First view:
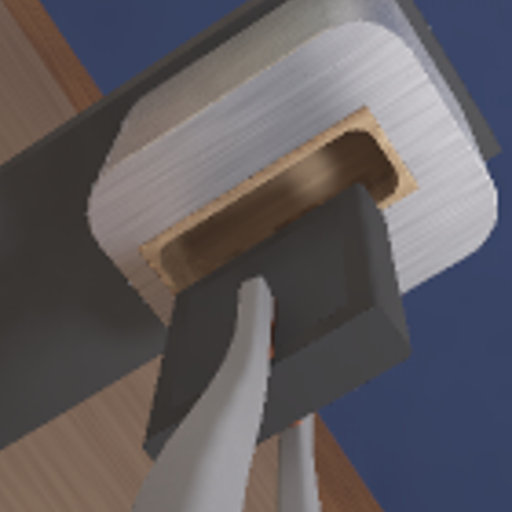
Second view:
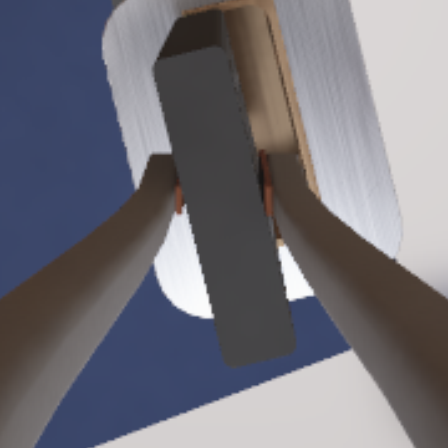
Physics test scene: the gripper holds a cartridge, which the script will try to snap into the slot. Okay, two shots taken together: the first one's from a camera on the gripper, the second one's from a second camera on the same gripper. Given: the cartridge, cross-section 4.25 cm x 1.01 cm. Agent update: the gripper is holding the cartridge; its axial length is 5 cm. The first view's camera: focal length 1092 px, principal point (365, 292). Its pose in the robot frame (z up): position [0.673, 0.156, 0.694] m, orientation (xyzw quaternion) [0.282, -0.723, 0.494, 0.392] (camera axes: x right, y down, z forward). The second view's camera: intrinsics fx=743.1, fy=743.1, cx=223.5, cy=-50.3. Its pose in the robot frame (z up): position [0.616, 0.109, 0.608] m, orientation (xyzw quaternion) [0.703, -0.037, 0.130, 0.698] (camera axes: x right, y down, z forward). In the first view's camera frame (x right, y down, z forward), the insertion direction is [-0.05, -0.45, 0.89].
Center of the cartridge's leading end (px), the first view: (279, 259)
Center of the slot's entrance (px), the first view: (277, 220)
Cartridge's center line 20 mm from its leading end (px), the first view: (278, 308)
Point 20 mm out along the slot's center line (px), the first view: (274, 266)
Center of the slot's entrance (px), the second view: (255, 124)
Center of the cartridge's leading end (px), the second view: (222, 116)
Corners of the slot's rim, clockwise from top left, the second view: (191, 18), (265, 0), (319, 229), (246, 246)
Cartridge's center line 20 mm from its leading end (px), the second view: (223, 144)
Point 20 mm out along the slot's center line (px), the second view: (261, 151)
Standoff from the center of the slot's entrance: 2.3 mm
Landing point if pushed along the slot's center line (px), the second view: (222, 113)
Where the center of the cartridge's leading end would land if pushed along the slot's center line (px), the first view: (279, 254)

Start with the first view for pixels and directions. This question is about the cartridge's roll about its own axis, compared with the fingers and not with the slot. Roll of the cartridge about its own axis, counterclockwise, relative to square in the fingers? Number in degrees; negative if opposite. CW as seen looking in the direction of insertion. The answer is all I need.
14

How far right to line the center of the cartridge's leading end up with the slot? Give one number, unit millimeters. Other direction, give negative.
-0.8

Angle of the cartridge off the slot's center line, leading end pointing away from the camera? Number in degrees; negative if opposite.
1

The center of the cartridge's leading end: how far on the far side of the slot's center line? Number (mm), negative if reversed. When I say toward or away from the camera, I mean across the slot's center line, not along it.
7.1
